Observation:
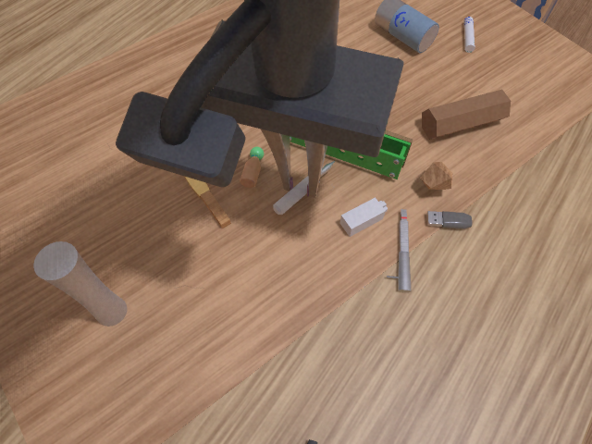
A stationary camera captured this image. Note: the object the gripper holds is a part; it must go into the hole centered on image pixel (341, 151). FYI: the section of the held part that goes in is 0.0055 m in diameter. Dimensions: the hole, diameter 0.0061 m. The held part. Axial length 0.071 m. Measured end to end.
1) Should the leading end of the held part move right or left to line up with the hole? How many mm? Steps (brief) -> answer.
Tip at [334, 161], hole at [341, 151]
Gap along the axis ≈ 7.1 mm
Pushed straight in, it lands at [337, 155]
Its miss has a component of 2.2 px left
Scale that way ≈ 1.13 px/mm
Offset = 2.2 / 1.13 = 1.9 mm
Final answer: 1.9 mm right
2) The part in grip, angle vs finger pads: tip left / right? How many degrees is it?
28 degrees right
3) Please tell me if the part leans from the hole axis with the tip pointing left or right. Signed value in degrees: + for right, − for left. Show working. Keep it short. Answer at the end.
Tip at [334, 161]
50 mm back along its center line: [294, 195]
If it were straight, that would be at [312, 205]
The difference has a component of 20.9 px left
At about 1.19 px/mm, that's 20.9 / 1.19 = 17.6 mm
Its rear end leans asin(17.6 / 50) = 21° that way, so its tip points right
Final answer: 21
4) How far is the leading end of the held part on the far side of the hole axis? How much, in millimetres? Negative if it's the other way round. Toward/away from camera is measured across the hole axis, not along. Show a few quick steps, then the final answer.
Tip at [334, 161], hole at [341, 151]
Gap along the axis ≈ 7.1 mm
Pushed straight in, it lands at [337, 155]
Its miss has a component of 5.3 px away from the camera
Scale that way ≈ 0.68 px/mm
Offset = 5.3 / 0.68 = 7.8 mm
Final answer: 7.8
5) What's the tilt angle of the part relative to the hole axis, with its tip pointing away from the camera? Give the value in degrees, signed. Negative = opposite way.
-6
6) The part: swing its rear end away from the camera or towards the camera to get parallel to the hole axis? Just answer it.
Towards
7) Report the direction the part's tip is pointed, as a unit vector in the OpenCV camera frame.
[0.71, -0.62, 0.34]
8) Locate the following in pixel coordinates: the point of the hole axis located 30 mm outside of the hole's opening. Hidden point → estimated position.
[329, 177]
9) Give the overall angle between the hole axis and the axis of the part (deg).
21
